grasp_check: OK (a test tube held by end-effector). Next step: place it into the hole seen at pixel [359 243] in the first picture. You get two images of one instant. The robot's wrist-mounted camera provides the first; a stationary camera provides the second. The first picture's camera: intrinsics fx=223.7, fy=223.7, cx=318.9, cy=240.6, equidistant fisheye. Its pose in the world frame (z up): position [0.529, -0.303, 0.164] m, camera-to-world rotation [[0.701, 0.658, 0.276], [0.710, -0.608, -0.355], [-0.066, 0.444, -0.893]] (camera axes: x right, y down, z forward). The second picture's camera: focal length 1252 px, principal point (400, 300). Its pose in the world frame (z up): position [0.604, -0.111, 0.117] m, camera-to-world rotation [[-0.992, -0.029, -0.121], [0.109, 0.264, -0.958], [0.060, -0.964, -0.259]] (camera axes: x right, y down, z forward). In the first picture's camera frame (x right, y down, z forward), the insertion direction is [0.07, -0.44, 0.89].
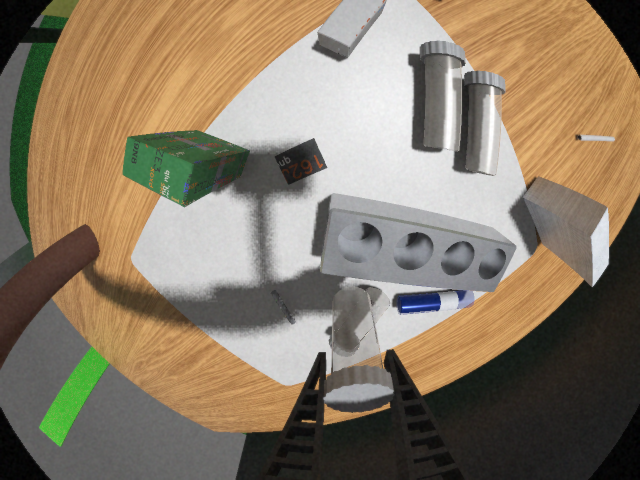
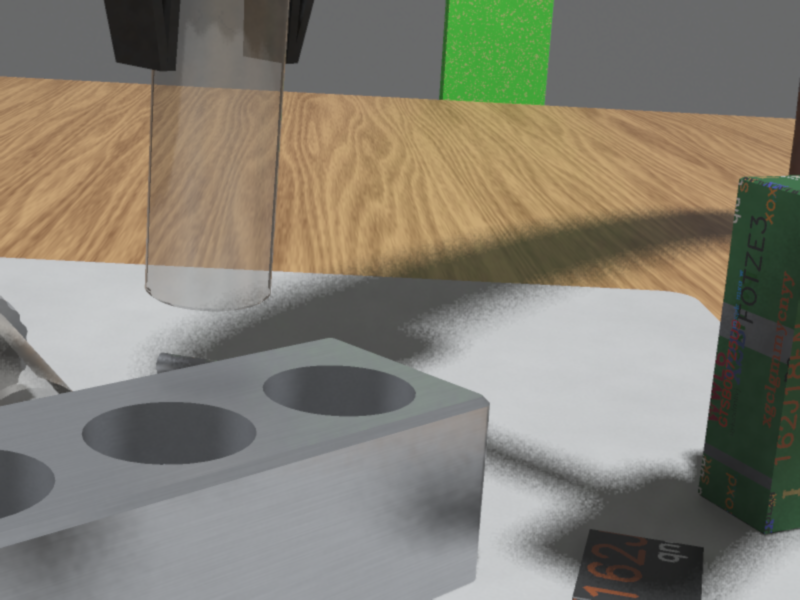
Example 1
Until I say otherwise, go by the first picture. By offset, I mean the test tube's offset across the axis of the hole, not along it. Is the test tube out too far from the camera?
Yes
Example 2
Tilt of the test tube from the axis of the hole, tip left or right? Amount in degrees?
Left, 1 degree
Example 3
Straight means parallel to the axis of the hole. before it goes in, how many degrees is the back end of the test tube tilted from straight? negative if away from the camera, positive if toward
+2°
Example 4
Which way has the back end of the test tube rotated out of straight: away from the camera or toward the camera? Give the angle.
Toward the camera, 2°
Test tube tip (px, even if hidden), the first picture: (351, 300)
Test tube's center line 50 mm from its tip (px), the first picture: (356, 359)
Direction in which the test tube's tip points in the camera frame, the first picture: [0.06, -0.40, 0.91]
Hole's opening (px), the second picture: (339, 389)
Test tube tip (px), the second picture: (208, 293)
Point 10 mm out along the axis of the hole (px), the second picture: (342, 338)
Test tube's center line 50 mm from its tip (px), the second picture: (219, 50)
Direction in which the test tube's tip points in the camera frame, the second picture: [-0.09, 0.95, 0.29]
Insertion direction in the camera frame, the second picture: [-0.06, 0.96, 0.26]
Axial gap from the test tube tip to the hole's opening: 9.9 mm
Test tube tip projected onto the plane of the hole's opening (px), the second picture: (207, 339)
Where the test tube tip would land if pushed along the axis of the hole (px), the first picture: (350, 291)
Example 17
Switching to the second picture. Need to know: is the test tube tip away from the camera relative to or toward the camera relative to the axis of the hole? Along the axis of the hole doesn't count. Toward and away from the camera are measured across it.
Away
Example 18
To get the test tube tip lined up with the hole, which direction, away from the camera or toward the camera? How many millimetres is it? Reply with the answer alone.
Toward, 29.3 mm
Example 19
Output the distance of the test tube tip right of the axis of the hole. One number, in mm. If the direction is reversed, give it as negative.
-26.6
